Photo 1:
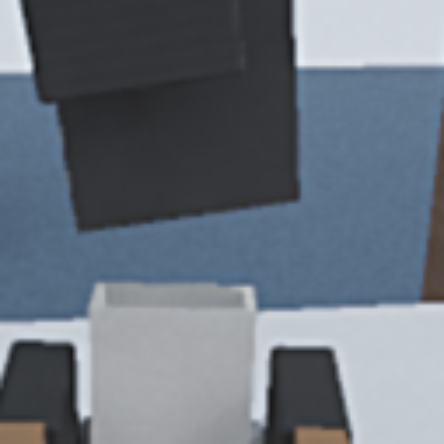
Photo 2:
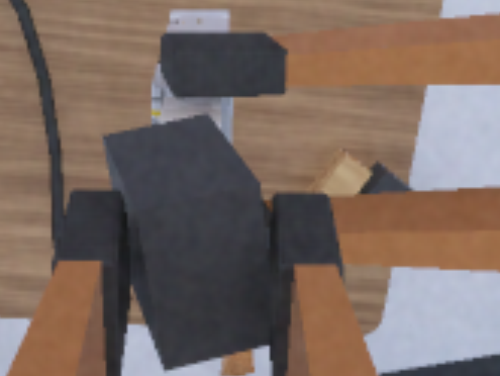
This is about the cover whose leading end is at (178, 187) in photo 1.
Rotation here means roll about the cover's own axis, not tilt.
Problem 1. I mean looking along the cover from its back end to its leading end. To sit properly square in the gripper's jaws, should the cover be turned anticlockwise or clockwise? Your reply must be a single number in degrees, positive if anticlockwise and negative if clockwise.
-8

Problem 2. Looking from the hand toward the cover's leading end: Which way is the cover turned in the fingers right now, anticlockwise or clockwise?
anticlockwise

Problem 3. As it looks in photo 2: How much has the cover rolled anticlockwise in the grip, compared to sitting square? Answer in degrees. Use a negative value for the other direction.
8
